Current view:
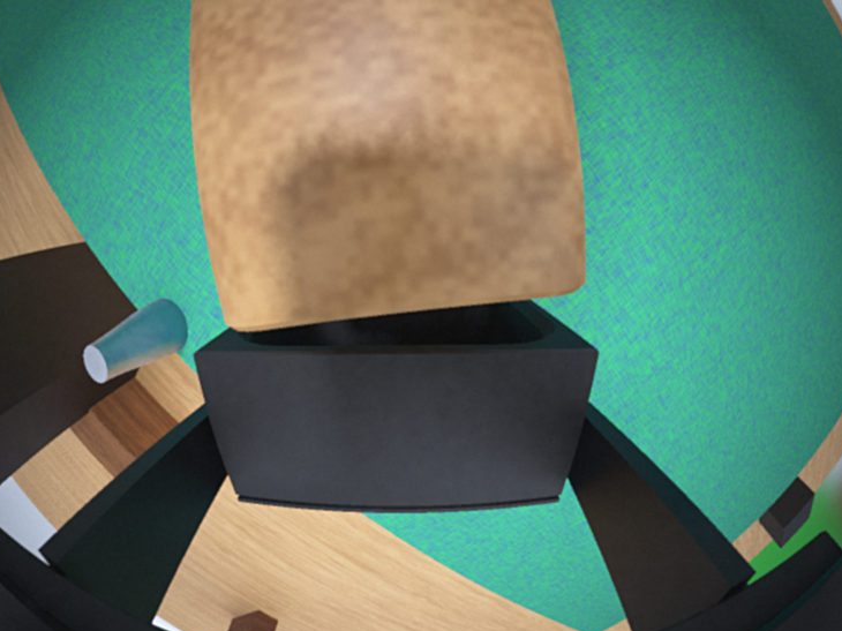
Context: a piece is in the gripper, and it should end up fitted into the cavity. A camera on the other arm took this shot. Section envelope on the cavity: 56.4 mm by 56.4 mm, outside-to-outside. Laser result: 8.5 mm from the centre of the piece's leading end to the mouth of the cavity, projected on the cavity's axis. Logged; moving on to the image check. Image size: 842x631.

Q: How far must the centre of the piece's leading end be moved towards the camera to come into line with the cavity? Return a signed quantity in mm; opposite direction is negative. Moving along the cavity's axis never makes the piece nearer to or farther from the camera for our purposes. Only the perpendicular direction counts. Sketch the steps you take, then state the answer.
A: Leading end at (403, 274), cavity at (397, 299)
Gap along the axis ≈ 8.5 mm
Pushed straight in, it lands at (404, 321)
Its miss has a component of 22.6 px closer to the camera
Scale that way ≈ 1.24 px/mm
Offset = 22.6 / 1.24 = 18.2 mm
So: -18.2

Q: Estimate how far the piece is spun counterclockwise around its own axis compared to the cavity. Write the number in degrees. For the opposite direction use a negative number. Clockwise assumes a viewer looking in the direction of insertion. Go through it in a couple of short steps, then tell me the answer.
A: Across its leading end, its midline runs from (277, 292) to (533, 263)
Matched to the cavity, that would run from (277, 292) to (533, 263)
So it's rolled about 0°
So: 0

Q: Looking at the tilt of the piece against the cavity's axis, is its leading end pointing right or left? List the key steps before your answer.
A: Leading end at (403, 274)
50 mm back along its center line: (370, 13)
If it were straight, that would be at (401, 13)
The difference has a component of 30.9 px left
At about 5.65 px/mm, that's 30.9 / 5.65 = 5.5 mm
Its tail end leans asin(5.5 / 50) = 6° that way, so its leading end points right
So: right

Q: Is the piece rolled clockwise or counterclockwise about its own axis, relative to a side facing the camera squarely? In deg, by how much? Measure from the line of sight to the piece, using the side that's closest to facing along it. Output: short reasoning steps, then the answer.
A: Across its leading end, its midline runs from (277, 292) to (533, 263)
Square to the camera, that would run from (276, 293) to (531, 262)
So it's rolled about 2° clockwise
So: 2° clockwise
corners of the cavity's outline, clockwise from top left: (226, 342), (310, 280), (489, 279), (564, 339)
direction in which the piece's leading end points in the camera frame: [0.12, 0.92, 0.37]
